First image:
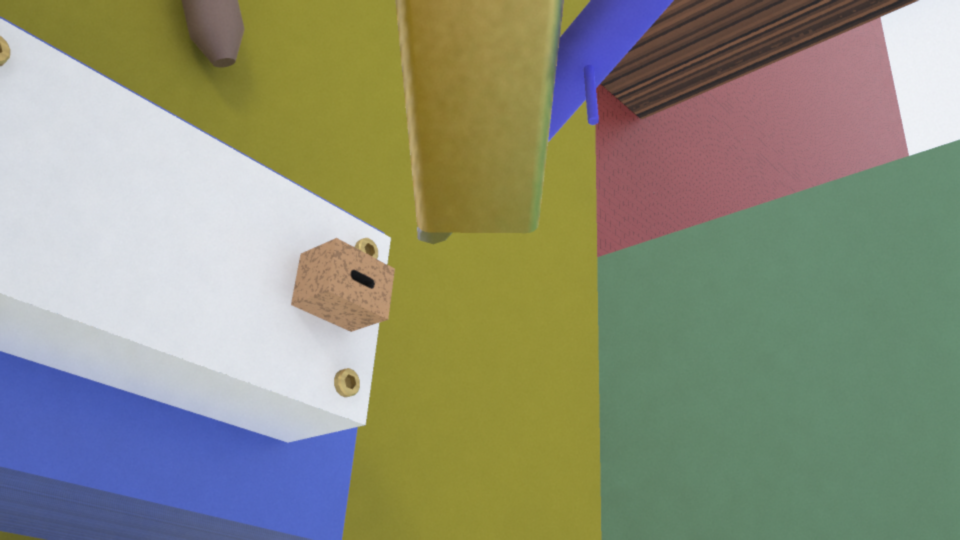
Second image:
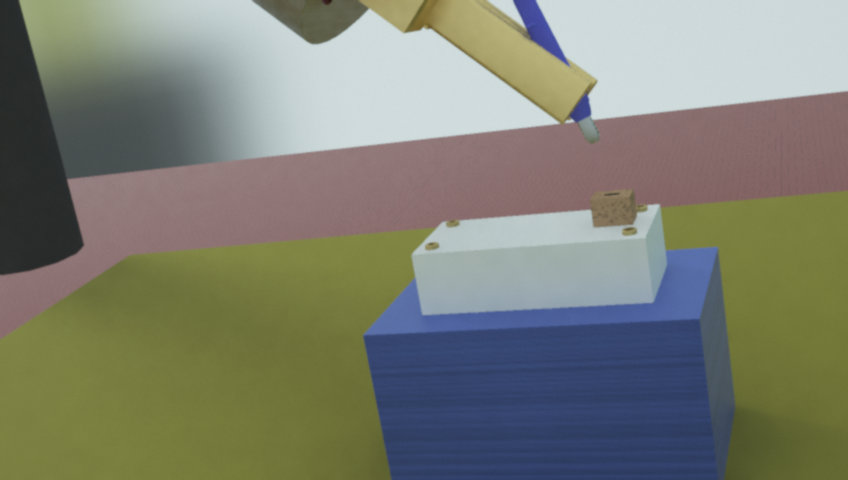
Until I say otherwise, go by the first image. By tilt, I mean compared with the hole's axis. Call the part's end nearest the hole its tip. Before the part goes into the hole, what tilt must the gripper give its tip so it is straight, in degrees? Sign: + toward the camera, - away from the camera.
+12°

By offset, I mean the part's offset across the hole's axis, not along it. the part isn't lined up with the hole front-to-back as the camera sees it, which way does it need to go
back, away from the camera

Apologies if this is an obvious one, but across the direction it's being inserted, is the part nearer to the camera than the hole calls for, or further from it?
nearer

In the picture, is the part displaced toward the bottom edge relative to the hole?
No

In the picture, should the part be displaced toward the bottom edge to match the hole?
Yes

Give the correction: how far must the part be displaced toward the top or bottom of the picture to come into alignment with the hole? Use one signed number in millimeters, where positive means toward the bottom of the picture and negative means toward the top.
+2.0 mm

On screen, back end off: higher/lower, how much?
Higher, 17°
